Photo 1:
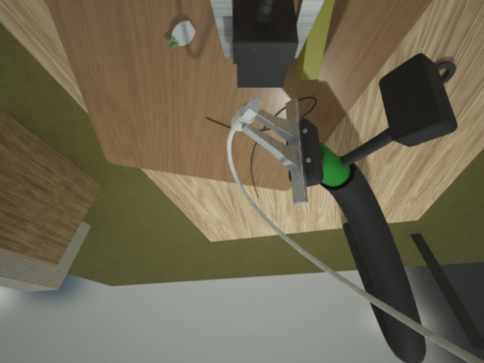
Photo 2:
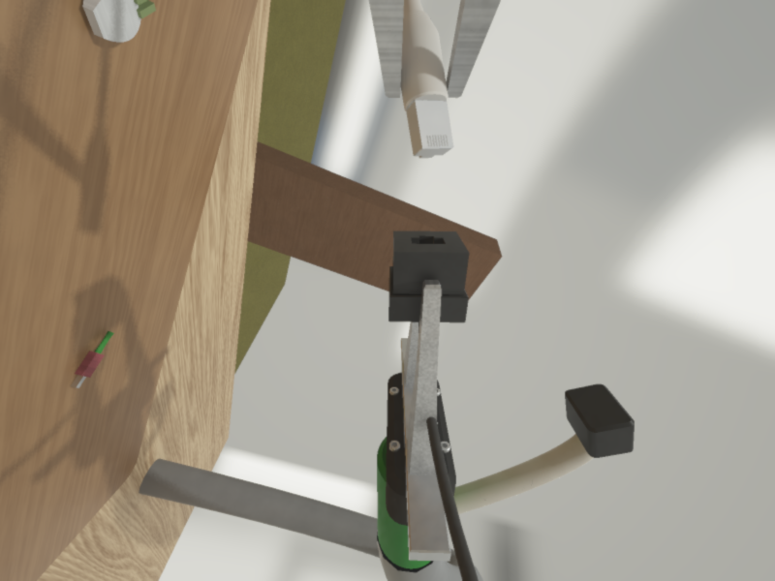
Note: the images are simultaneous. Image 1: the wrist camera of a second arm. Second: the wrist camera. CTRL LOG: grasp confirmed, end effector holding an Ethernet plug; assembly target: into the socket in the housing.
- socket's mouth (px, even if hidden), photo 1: (259, 69)
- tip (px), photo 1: (256, 105)
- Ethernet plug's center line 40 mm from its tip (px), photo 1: (236, 125)
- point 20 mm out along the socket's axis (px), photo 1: (256, 94)
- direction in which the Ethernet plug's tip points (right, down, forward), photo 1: [0.38, -0.10, -0.92]
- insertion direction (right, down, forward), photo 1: [0.00, -0.30, -0.95]
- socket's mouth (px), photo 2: (427, 240)
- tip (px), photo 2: (433, 152)
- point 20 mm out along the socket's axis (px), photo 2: (431, 184)
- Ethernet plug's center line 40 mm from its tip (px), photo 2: (413, 24)
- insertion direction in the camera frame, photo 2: [-0.01, 0.89, 0.45]
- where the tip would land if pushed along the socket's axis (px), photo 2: (427, 240)
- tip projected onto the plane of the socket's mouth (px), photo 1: (259, 69)

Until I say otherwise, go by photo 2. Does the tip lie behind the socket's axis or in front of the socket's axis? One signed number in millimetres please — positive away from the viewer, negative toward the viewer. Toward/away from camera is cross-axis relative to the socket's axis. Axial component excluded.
-0.3

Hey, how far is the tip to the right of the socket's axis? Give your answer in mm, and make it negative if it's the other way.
-0.1

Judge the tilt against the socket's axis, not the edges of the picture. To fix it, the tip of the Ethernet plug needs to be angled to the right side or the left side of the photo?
It needs to be angled to the left side.

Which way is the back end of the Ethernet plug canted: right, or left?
It's canted left.

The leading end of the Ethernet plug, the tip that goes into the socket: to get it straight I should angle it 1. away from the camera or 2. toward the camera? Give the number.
1

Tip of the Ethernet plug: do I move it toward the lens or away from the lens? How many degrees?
Away from the lens, 21°

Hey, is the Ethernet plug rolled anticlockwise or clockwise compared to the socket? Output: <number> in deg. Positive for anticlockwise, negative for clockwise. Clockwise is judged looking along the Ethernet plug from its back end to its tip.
24
